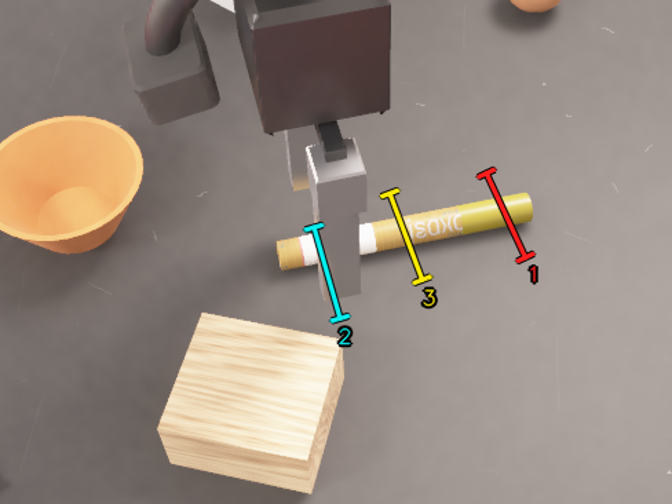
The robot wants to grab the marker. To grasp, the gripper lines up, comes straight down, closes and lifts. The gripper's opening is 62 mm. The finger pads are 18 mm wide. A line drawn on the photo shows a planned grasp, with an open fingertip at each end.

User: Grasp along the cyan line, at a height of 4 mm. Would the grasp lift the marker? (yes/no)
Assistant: yes
